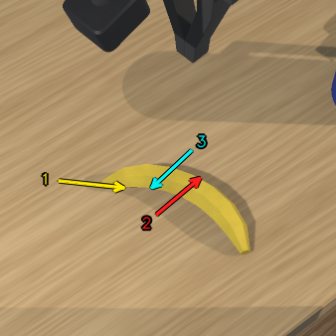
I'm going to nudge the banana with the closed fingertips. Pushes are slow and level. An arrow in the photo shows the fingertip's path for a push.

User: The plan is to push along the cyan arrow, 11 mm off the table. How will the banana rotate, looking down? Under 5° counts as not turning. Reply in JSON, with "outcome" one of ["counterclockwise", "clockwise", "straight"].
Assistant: {"outcome": "counterclockwise"}
